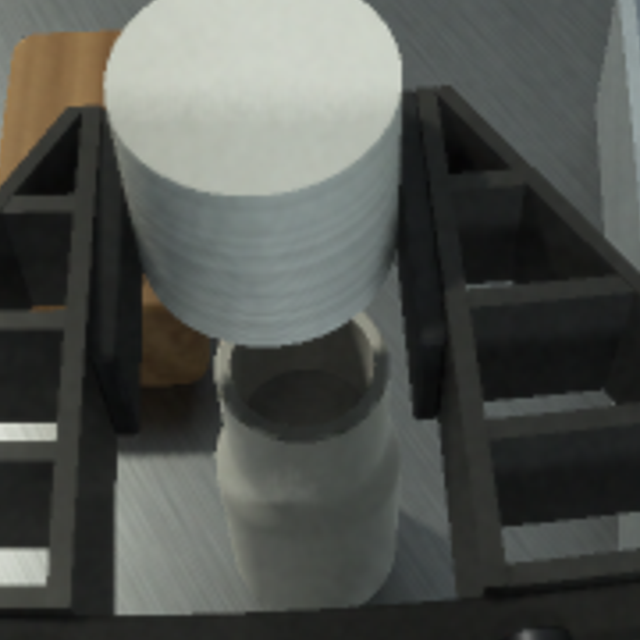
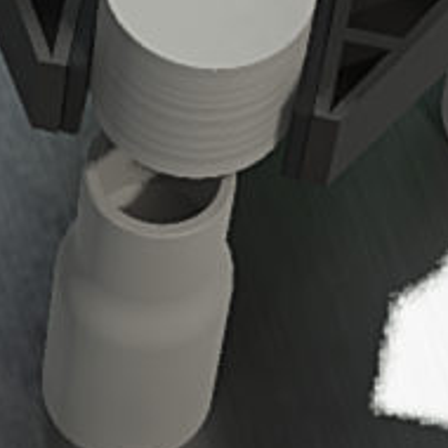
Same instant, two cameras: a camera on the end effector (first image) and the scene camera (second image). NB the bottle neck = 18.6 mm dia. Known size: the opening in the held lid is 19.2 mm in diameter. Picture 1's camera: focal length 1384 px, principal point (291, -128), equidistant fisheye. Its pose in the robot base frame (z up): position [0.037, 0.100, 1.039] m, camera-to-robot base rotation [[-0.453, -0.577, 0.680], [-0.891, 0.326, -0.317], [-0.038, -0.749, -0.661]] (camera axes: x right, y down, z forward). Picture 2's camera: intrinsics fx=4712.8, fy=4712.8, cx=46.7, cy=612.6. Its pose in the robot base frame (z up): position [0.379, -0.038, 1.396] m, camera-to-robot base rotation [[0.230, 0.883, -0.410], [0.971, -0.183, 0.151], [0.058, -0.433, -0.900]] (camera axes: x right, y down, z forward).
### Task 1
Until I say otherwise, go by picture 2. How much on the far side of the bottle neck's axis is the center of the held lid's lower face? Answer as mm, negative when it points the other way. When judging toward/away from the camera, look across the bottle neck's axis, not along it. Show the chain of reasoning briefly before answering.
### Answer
Picture 2: bottom at (192, 90), bottle neck at (160, 170)
Picture 1: bottom at (267, 236), bottle neck at (301, 363)
Let g be the gap along the axis, d the offset away from picture 2's camera, and s the offset to the right in picture 2
s ≈ 2.3 mm
In picture 2 it looks 9.8 mm out along the axis: 0.52 g + 0.85 d = 9.8
In picture 1 it looks 12.1 mm out along the axis: 0.47 g - 0.88 d - 0.03 s = 12.1
Solving: g = 22.1 mm, d = -2.0 mm
Final answer: -2.0
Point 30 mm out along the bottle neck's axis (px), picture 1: (290, 203)
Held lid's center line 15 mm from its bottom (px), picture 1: (258, 139)
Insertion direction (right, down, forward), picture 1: [0.04, 0.75, 0.66]
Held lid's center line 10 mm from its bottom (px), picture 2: (200, 43)
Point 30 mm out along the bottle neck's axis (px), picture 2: (181, 35)
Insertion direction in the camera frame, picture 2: [-0.06, 0.43, 0.90]
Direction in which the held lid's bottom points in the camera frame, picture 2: [-0.06, 0.43, 0.90]
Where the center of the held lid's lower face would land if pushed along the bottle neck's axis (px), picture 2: (176, 187)
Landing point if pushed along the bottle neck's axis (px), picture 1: (278, 349)

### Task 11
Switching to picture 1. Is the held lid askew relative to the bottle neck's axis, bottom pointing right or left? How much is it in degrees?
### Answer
0 deg
